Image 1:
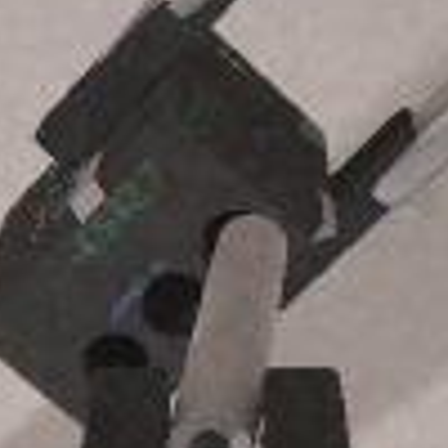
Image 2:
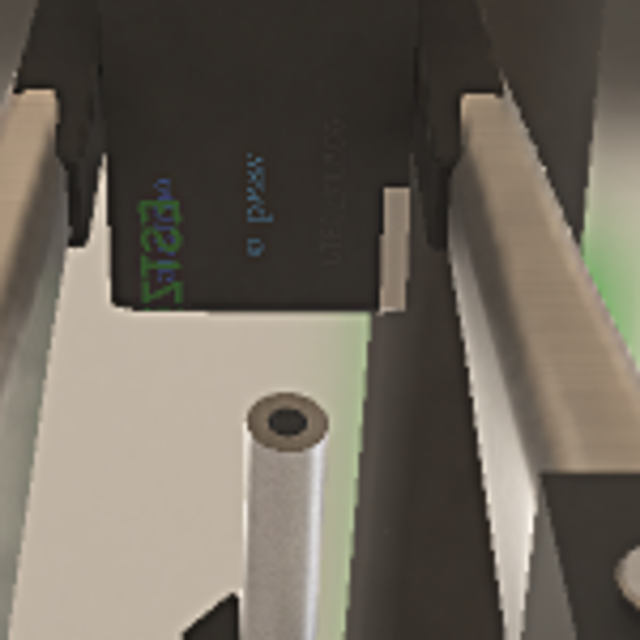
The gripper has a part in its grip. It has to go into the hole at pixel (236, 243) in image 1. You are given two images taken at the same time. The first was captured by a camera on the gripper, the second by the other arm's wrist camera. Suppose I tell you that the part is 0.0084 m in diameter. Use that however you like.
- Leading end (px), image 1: (252, 248)
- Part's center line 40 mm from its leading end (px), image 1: (218, 410)
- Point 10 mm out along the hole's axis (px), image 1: (235, 271)
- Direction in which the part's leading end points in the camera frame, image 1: [0.12, -0.46, 0.88]
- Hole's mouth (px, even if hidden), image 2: (305, 274)
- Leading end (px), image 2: (287, 421)
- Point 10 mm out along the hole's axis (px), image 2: (303, 355)
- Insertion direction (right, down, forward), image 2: [-0.01, -0.93, -0.38]
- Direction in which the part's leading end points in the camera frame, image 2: [0.01, -0.89, -0.46]
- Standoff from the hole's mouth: 14.5 mm
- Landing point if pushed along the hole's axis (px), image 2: (288, 302)
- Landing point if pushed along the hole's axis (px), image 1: (252, 208)

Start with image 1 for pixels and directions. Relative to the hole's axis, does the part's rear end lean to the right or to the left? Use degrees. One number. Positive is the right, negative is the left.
-4

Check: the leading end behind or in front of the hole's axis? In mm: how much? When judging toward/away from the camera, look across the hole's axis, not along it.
In front, 4.8 mm

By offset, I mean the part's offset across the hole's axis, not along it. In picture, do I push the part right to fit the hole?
No

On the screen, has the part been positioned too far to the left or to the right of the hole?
It has been positioned too far to the right.

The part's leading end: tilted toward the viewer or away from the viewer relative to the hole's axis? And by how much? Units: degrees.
Toward, 3°

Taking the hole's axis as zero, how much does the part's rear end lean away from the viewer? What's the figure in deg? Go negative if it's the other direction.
+3

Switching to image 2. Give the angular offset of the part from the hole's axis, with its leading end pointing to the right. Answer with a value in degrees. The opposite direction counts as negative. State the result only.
+1
